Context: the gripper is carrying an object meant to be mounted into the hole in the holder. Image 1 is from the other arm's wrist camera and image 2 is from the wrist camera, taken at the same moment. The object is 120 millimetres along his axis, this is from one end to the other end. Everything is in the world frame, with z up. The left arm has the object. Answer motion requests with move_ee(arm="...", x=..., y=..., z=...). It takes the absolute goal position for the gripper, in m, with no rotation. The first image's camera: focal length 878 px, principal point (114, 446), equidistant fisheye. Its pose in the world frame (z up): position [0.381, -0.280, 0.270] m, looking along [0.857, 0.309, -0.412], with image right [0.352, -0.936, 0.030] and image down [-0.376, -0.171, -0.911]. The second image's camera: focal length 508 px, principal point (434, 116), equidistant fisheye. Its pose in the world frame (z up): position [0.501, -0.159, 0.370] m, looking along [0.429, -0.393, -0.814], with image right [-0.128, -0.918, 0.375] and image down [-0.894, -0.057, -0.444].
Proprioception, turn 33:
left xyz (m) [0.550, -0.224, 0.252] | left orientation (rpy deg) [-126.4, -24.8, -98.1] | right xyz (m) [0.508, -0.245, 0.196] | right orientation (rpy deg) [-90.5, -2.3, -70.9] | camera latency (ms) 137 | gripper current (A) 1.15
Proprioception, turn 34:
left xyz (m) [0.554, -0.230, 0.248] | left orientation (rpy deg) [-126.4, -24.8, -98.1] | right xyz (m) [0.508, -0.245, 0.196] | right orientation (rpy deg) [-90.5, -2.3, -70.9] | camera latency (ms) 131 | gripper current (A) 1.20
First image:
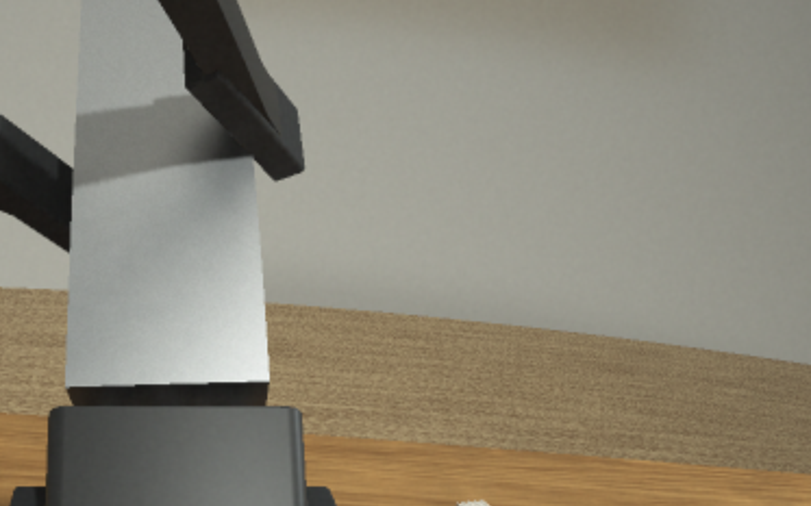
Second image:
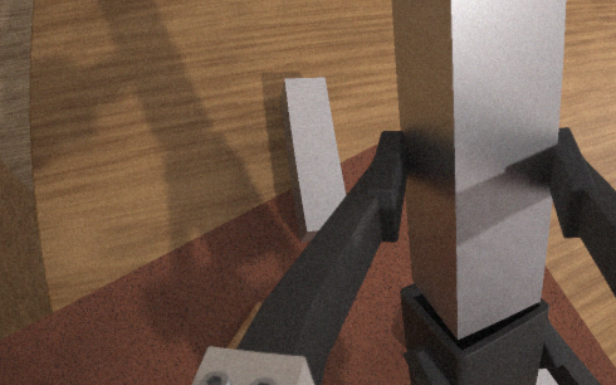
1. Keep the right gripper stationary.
move_ee(arm="right", x=0.508, y=-0.245, z=0.196)
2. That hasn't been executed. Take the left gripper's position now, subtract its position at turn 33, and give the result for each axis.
[0.004, -0.006, -0.004]
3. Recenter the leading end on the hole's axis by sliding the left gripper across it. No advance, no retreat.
move_ee(arm="left", x=0.554, y=-0.230, z=0.248)
